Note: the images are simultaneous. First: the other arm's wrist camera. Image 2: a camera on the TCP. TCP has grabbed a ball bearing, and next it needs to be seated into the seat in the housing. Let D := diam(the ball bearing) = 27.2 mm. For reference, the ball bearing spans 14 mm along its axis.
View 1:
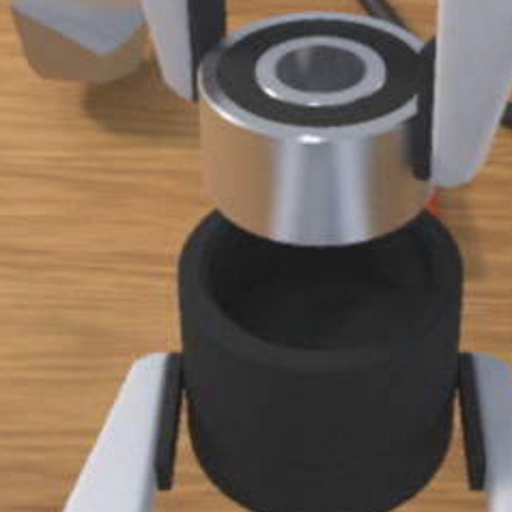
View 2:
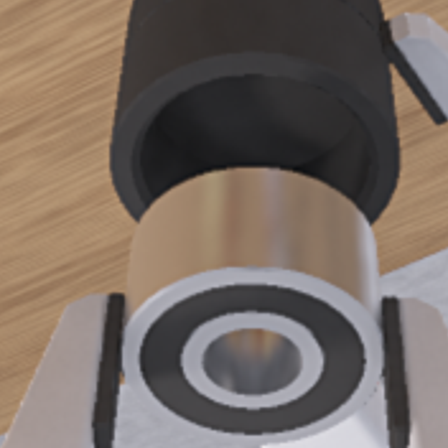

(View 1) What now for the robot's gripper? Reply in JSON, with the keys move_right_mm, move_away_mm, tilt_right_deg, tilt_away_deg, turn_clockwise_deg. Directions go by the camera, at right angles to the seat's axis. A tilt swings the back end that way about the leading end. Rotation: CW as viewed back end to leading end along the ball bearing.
{"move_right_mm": 0.0, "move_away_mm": 0.0, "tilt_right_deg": 0, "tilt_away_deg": 0, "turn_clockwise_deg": 0}
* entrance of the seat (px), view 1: [320, 261]
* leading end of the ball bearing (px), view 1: [320, 168]
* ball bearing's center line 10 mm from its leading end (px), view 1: [320, 96]
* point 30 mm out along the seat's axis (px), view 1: [320, 48]
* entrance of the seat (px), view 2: [254, 168]
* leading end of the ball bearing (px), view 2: [253, 258]
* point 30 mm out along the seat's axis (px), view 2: [252, 384]
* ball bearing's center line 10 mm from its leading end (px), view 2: [252, 333]
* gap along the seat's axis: 1.4 cm
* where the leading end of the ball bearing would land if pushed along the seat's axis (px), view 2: [254, 168]
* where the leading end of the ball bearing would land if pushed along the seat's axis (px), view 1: [320, 261]
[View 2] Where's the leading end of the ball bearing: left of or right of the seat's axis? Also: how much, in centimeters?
0.0 cm
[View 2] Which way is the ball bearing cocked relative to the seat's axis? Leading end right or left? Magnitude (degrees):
0°
